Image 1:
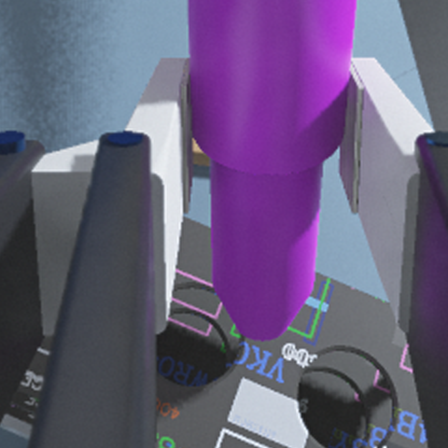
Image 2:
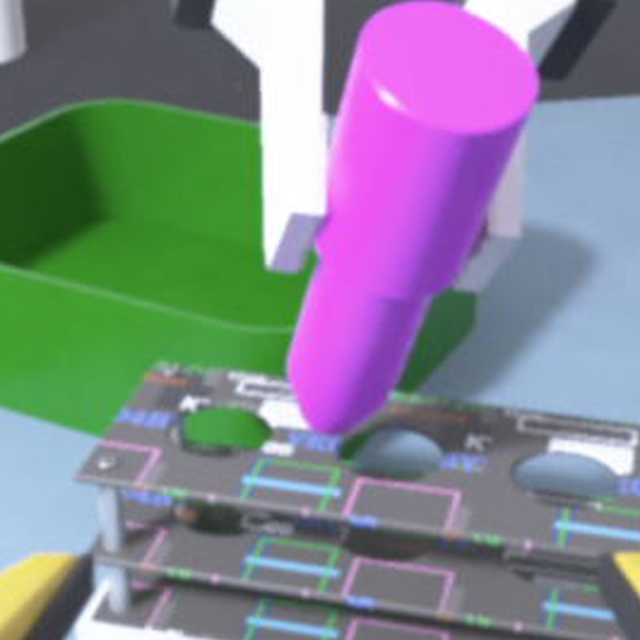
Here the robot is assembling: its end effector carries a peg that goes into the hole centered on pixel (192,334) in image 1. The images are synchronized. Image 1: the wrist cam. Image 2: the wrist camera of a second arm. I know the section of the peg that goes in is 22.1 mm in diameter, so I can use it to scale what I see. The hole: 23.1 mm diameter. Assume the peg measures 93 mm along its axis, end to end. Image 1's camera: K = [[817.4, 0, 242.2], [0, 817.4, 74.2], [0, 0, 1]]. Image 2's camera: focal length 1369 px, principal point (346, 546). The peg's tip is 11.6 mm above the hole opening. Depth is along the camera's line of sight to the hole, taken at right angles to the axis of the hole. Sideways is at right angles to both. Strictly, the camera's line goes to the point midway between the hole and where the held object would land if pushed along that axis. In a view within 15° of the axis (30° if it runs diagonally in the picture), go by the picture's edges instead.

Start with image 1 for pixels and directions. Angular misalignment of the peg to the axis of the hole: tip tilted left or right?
right
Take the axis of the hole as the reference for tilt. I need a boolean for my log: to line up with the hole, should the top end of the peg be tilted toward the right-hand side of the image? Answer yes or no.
yes
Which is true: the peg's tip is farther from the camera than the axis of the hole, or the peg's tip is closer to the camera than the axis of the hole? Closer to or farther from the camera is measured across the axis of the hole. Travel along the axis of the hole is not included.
farther
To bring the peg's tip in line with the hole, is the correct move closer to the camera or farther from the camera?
closer
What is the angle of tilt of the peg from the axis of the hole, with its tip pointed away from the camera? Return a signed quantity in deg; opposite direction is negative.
-17.9
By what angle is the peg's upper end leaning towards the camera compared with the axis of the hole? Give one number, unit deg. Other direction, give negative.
-17.9
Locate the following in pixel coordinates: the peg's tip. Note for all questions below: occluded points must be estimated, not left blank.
(261, 318)
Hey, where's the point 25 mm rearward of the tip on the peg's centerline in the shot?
(264, 237)
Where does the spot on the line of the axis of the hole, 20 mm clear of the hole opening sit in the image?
(203, 308)
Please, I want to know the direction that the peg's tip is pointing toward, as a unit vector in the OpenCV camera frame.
[-0.01, 0.84, 0.55]
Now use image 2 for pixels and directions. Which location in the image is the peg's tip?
(328, 411)
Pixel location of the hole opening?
(391, 451)
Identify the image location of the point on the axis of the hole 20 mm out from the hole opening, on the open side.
(394, 370)
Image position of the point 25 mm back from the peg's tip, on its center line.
(354, 337)
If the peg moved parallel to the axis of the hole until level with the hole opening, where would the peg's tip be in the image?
(327, 457)
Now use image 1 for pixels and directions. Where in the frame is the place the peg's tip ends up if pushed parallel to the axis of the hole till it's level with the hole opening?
(252, 332)
